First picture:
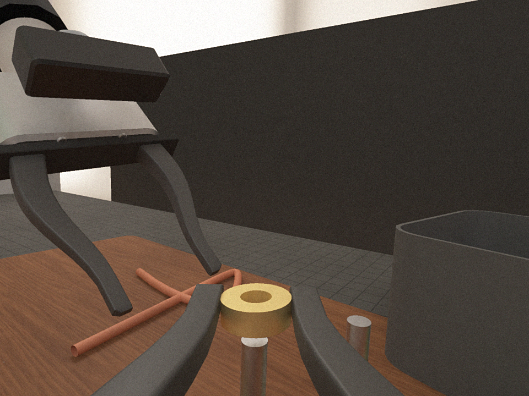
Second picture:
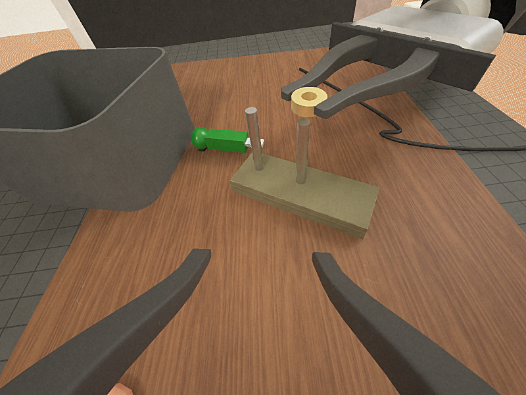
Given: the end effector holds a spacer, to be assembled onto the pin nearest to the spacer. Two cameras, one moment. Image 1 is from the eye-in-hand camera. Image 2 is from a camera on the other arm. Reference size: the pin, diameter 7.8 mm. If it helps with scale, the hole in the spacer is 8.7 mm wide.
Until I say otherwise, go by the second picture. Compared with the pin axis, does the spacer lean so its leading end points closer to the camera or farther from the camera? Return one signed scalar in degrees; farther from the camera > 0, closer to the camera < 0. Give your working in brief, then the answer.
If it were straight, the spacer would be seen about 59° from end-on
It's seen about 57° from end-on
Its back end leans 59 - 57 = 2° closer to the camera, so its leading end points farther from the camera
So: +2
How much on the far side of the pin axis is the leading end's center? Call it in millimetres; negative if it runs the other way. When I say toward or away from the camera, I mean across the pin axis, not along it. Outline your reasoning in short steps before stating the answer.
The second picture: leading end at [308, 107], pin at [303, 121]
The first picture: leading end at [256, 320], pin at [254, 339]
Let g be the gap along the axis, d the offset away from the second picture's camera, and s the offset to the right in the second picture
s ≈ 2.0 mm
In the second picture it looks 8.0 mm out along the axis: 0.83 g + 0.56 d = 8.0
In the first picture it looks 4.9 mm out along the axis: 0.86 g - 0.38 d - 0.33 s = 4.9
Solving: g = 7.7 mm, d = 2.8 mm
So: +2.8
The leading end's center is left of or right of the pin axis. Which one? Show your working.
Leading end at [308, 107], pin at [303, 121]
Gap along the axis ≈ 7.7 mm
Pushed straight on, it lands at [307, 119]
Its miss has a component of 3.4 px right
Scale that way ≈ 1.69 px/mm
Offset = 3.4 / 1.69 = 2.0 mm
So: Right
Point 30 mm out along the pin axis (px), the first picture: [257, 239]
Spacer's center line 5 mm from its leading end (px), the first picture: [256, 303]
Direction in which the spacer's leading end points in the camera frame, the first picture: [0.00, 0.99, 0.13]
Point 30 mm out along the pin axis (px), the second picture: [306, 69]
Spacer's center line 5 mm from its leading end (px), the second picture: [308, 99]
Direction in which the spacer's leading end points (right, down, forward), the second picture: [0.06, 0.60, 0.80]
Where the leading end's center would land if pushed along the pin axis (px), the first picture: [255, 346]
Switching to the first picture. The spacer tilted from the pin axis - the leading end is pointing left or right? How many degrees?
Right, 2°
